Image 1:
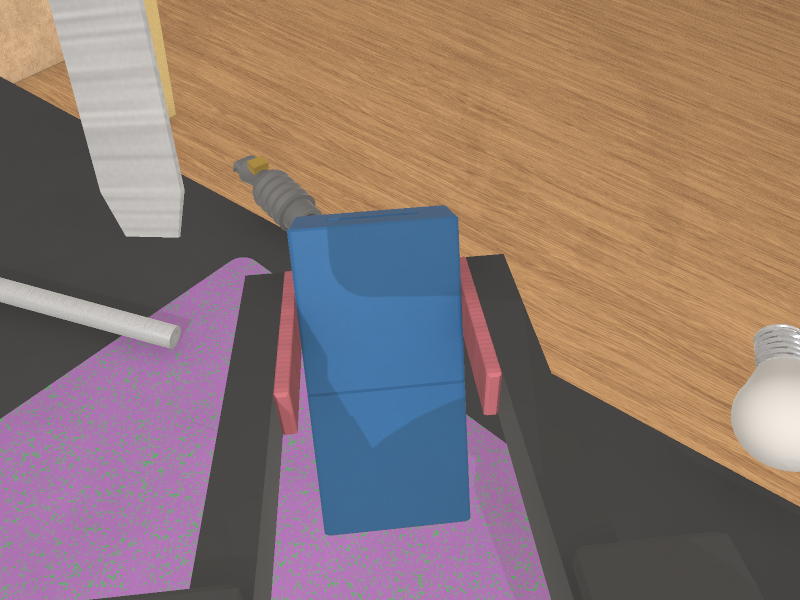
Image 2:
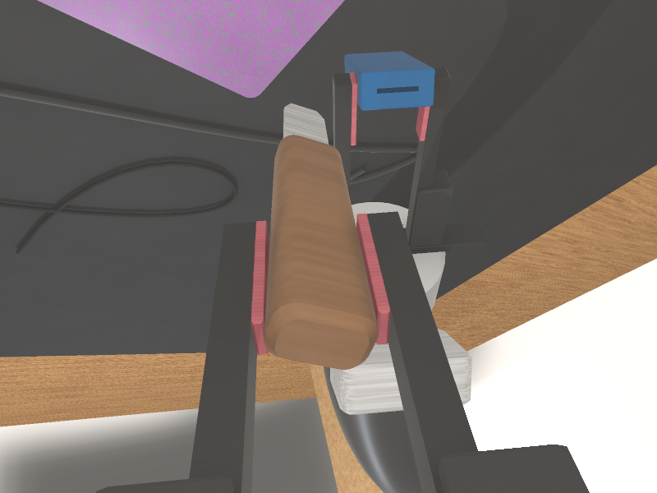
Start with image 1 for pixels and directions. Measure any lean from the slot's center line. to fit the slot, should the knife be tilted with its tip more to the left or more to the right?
left

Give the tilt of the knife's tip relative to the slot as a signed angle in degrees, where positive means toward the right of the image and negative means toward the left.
+2°

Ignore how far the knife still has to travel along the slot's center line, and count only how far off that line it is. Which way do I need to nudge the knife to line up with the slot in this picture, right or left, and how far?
Right, 39 mm

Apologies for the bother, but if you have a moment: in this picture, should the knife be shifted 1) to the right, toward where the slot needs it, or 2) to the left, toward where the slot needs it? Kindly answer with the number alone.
1

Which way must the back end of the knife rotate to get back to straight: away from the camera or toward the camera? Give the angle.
Away from the camera, 6°
